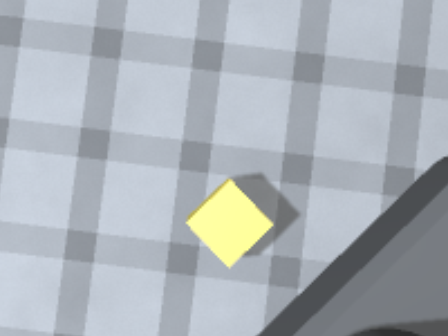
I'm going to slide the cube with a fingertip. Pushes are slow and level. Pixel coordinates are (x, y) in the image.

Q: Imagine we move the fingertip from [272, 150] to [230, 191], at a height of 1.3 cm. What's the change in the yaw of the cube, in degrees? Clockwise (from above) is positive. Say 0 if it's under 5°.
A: -22
